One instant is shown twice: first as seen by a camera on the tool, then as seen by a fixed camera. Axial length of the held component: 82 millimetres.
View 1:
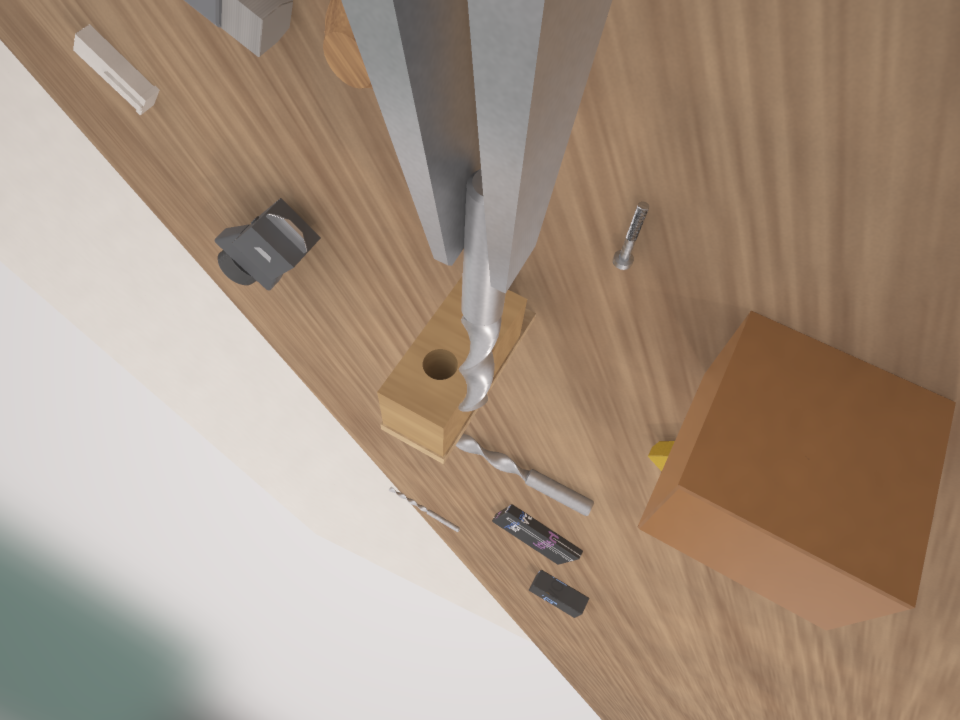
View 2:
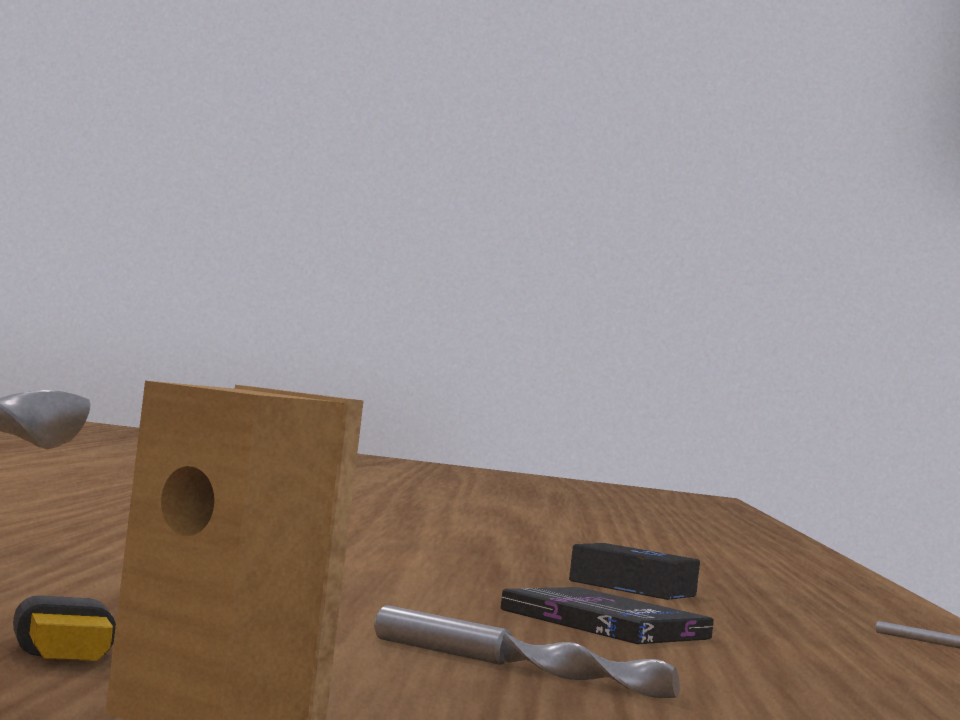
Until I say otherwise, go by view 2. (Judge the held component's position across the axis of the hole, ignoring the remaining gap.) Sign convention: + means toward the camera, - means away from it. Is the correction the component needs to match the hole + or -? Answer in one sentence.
The correction is +.
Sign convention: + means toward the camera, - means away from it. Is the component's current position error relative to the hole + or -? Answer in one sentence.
The error is -.
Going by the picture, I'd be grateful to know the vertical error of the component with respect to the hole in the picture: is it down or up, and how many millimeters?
Up, 11.6 mm
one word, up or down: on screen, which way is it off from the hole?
up
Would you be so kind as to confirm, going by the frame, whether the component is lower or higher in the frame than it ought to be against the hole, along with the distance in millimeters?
Higher, 11.6 mm
